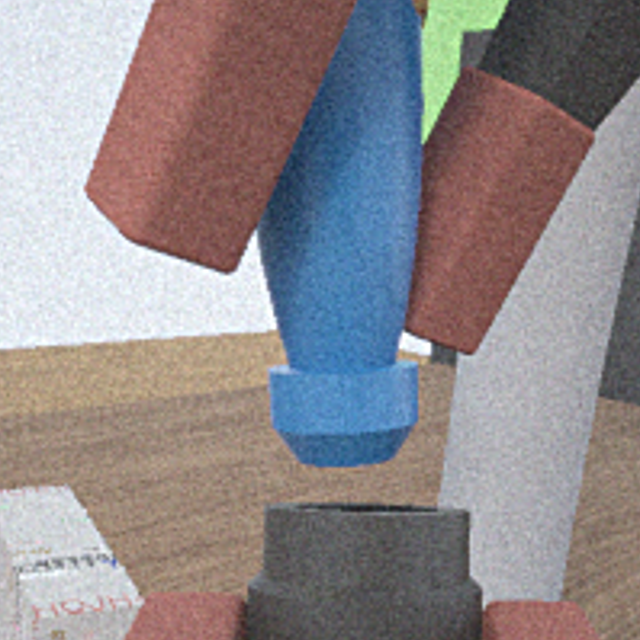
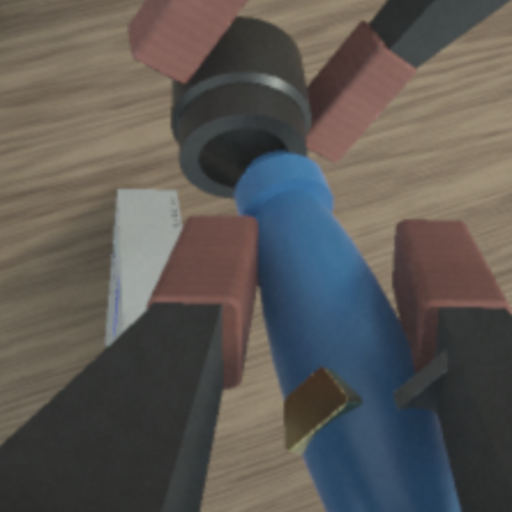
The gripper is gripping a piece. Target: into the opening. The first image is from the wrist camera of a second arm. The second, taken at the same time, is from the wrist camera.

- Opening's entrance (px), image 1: (367, 507)
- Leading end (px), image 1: (346, 457)
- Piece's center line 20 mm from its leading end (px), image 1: (337, 247)
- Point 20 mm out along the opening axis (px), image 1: (372, 313)
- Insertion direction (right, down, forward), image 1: [-0.03, 1.00, 0.04]
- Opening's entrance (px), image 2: (244, 159)
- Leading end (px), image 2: (273, 174)
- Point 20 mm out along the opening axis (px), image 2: (250, 261)
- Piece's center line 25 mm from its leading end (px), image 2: (320, 298)
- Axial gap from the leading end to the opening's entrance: 5.2 mm
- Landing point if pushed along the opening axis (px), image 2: (271, 150)
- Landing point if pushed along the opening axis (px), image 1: (345, 509)
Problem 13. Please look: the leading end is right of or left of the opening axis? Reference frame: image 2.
Right
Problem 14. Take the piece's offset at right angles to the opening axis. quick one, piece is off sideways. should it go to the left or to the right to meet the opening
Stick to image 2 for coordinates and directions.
to the left
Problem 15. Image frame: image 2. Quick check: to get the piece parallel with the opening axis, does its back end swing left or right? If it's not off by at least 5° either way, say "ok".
Left
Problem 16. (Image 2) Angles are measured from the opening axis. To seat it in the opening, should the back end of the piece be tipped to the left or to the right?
left
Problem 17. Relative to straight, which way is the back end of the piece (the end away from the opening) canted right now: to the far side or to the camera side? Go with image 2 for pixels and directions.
Camera side
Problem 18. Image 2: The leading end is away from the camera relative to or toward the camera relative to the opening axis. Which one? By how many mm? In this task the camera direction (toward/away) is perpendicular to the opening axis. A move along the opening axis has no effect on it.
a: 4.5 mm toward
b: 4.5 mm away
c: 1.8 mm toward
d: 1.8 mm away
c
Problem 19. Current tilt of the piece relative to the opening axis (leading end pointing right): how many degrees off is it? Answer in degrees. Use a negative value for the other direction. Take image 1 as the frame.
4
